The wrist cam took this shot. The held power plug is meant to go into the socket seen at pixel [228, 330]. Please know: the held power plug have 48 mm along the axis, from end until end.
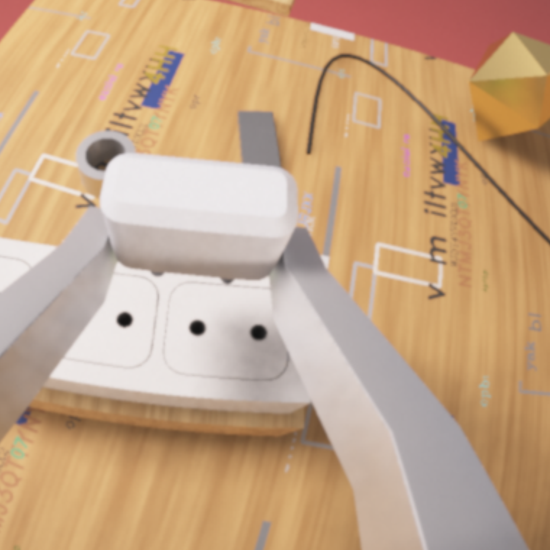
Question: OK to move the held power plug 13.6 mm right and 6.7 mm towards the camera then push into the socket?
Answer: No. Swing the held power plug's tail end 3° away from the camera, pivoting on its leading end. Then make that move, and slide it straight in.
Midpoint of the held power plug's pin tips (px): [192, 274]
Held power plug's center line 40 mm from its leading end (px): [199, 206]
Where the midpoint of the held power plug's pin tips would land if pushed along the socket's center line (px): [189, 301]
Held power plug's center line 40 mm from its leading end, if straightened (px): [199, 198]
